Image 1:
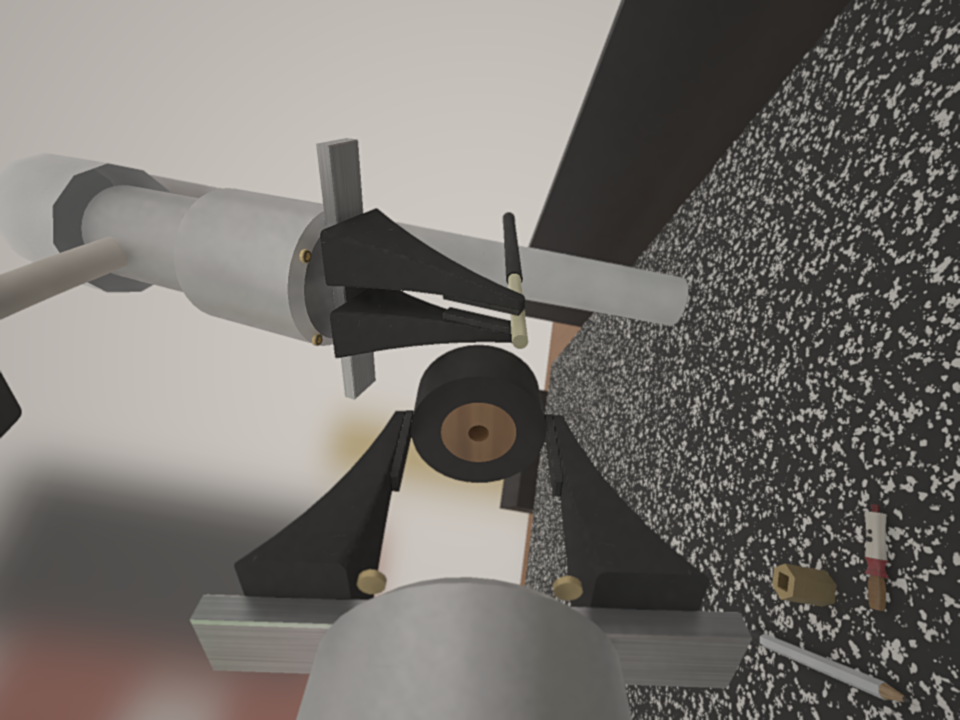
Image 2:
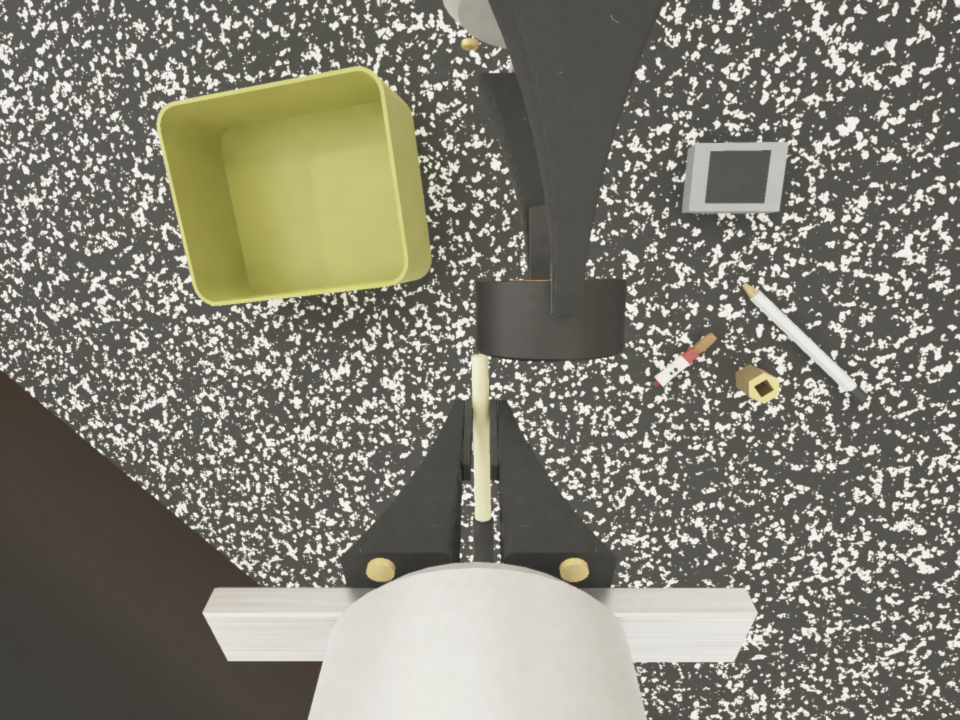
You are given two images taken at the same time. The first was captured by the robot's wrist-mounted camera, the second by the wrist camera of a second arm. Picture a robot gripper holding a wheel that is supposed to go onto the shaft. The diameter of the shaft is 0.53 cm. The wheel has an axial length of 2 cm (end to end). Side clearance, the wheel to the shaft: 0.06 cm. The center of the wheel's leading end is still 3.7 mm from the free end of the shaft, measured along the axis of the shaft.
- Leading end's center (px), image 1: (478, 396)
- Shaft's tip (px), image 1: (520, 342)
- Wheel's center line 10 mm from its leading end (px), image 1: (478, 414)
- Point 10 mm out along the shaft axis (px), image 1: (521, 357)
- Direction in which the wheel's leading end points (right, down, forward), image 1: [0.00, -0.51, 0.86]
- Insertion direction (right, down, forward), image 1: [0.02, -0.51, 0.86]
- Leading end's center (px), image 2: (549, 349)
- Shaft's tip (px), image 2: (479, 355)
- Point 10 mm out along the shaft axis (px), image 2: (479, 324)
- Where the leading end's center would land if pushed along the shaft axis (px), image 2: (548, 362)
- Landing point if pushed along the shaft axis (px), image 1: (479, 390)
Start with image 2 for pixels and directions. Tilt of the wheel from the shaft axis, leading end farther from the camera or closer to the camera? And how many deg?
1° closer
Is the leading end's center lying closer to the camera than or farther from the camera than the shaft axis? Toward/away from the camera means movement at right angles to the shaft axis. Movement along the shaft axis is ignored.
Closer
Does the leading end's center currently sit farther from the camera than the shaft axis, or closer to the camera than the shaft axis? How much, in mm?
11.7 mm closer
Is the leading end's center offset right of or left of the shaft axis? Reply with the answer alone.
Right
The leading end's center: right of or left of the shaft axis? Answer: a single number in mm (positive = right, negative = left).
+20.9
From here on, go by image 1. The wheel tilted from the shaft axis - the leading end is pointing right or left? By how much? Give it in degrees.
1° left
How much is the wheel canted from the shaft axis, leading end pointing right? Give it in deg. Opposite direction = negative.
-1
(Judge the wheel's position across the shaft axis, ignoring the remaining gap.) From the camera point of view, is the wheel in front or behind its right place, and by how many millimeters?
Behind, 19.2 mm
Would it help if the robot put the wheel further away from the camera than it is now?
No
